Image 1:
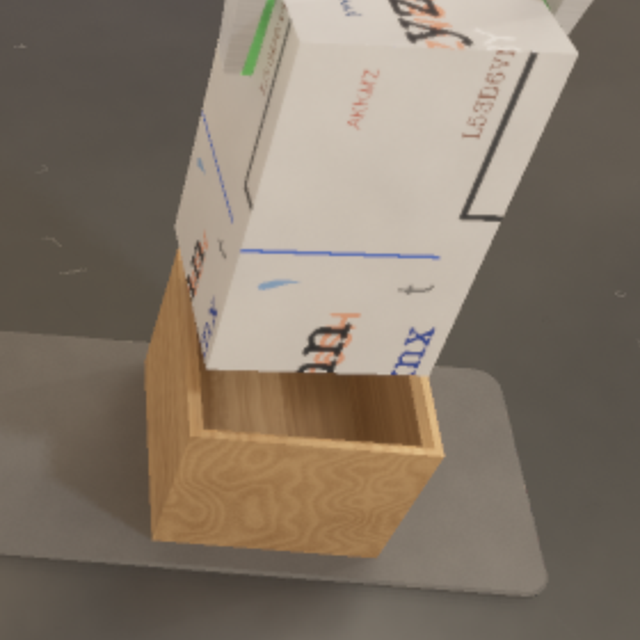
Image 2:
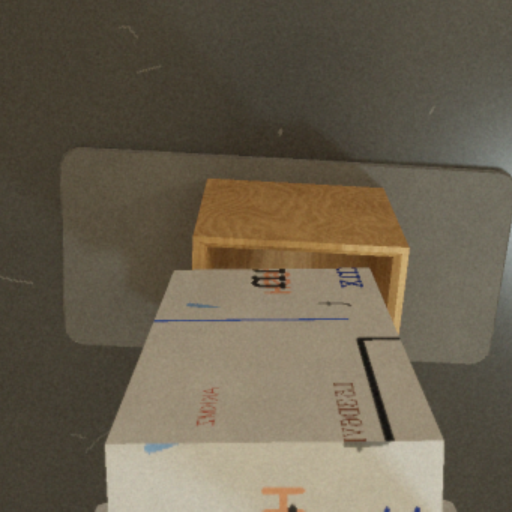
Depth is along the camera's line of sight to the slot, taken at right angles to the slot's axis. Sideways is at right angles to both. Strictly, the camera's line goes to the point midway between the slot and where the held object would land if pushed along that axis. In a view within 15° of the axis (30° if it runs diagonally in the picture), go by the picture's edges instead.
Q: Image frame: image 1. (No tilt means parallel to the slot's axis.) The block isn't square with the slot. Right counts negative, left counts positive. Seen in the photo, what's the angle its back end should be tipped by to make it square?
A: -3°
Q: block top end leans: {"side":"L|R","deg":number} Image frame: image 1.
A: {"side":"L","deg":3}
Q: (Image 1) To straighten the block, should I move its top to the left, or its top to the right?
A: Top to the right
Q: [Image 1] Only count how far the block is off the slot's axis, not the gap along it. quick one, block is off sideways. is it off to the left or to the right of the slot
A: to the left
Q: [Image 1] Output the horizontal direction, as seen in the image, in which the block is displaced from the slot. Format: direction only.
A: left
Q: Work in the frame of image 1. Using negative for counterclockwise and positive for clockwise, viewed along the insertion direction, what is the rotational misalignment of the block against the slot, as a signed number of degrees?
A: -4°
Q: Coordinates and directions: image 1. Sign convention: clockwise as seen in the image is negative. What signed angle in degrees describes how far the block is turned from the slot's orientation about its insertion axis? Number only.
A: 4
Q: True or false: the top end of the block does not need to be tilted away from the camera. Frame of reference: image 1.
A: True
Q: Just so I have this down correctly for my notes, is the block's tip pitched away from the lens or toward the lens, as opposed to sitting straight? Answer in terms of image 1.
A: Toward
